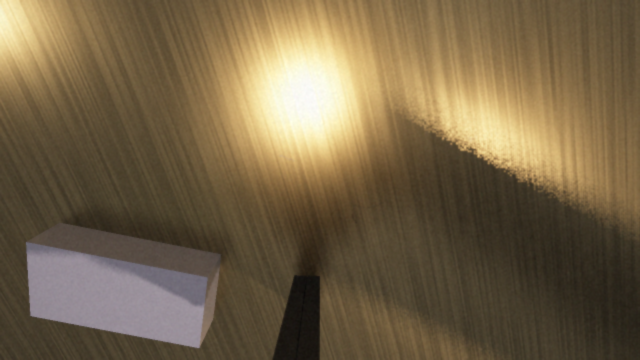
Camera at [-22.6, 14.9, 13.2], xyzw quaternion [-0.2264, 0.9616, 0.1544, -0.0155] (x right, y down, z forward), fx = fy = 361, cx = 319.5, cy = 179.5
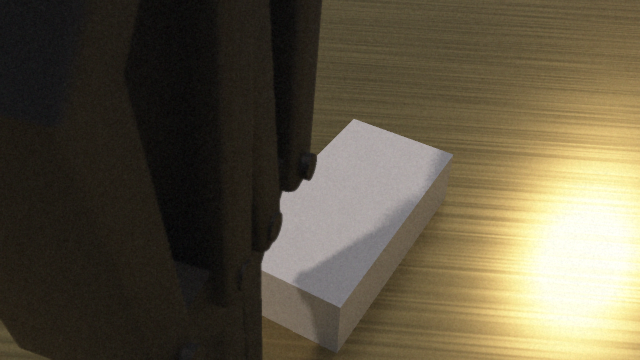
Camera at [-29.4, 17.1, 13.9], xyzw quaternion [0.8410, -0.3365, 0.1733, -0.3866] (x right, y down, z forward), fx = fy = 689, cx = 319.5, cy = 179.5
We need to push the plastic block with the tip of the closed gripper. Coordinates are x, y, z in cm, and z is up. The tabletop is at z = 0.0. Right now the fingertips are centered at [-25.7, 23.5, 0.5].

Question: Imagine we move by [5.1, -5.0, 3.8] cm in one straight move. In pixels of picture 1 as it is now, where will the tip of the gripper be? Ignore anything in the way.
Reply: [202, 157]

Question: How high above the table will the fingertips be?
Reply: 4.3 cm

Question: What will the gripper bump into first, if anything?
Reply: Nothing

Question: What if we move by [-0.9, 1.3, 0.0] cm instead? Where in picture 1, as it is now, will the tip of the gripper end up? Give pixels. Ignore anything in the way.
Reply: [313, 327]
